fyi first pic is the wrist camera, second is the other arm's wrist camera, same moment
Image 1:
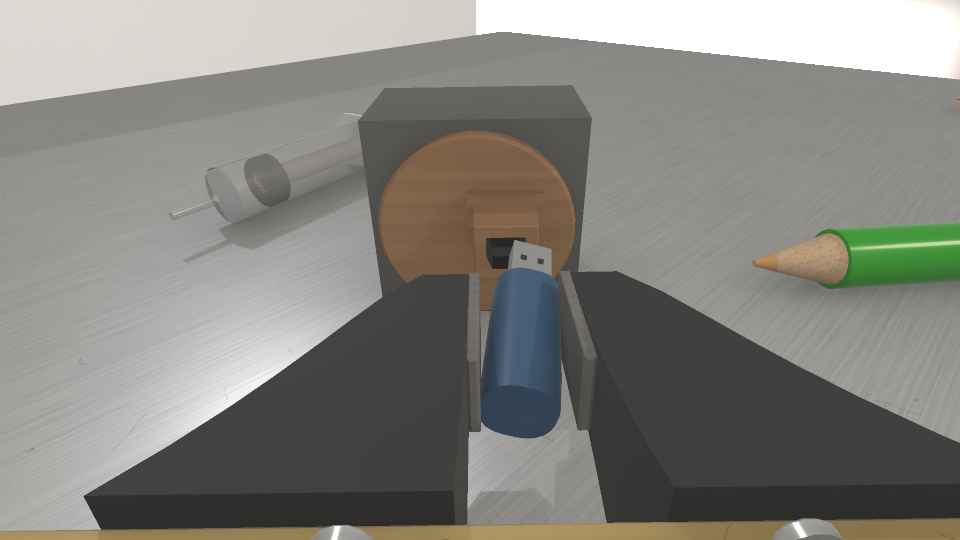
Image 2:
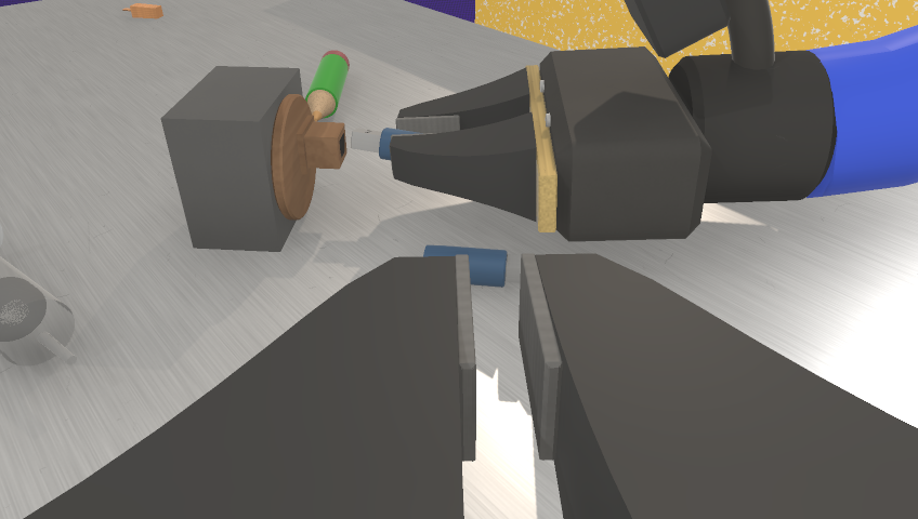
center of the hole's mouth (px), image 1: (505, 253)
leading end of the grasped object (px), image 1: (528, 257)
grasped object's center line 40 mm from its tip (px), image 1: (518, 406)
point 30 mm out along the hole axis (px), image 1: (509, 338)
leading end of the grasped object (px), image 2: (353, 138)
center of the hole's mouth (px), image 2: (342, 145)
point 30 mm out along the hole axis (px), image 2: (416, 148)
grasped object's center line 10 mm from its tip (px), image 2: (377, 142)
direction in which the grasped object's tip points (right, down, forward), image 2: [-0.98, -0.17, 0.09]
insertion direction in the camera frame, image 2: [-1.00, -0.04, 0.07]
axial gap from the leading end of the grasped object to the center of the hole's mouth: 3.8 mm
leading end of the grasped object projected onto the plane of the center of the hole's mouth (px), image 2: (344, 138)
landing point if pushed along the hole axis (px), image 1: (527, 248)

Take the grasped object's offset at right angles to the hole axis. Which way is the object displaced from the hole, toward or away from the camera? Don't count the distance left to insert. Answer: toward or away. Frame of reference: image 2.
away

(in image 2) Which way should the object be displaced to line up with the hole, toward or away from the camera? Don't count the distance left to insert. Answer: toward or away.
toward

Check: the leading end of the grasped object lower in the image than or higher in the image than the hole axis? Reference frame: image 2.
higher

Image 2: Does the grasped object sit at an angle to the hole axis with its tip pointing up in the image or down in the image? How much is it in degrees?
up, 7°

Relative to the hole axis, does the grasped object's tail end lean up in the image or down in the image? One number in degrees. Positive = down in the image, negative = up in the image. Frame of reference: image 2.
7

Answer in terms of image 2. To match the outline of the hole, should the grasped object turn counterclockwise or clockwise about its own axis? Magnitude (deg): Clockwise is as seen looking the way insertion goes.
counterclockwise, 14°
